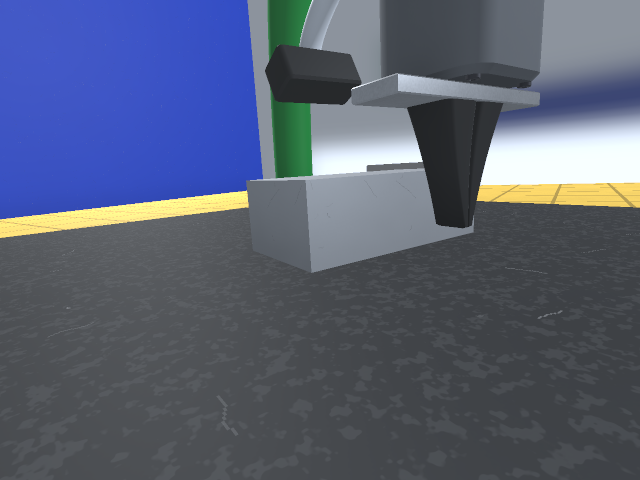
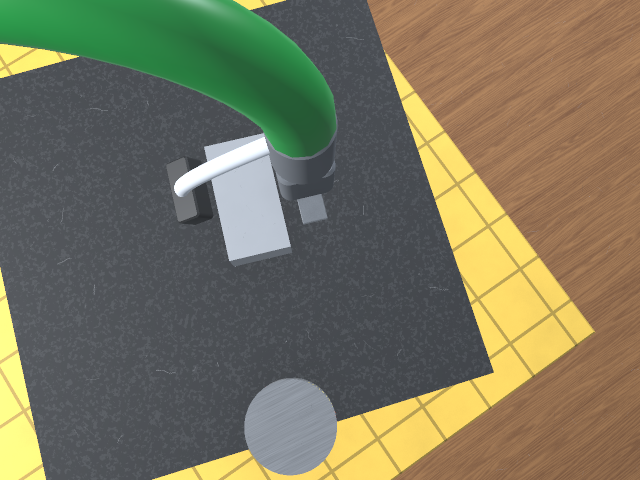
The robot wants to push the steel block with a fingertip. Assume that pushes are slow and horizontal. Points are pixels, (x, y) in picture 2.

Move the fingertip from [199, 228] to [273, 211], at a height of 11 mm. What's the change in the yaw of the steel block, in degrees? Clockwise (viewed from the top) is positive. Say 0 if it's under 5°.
-28
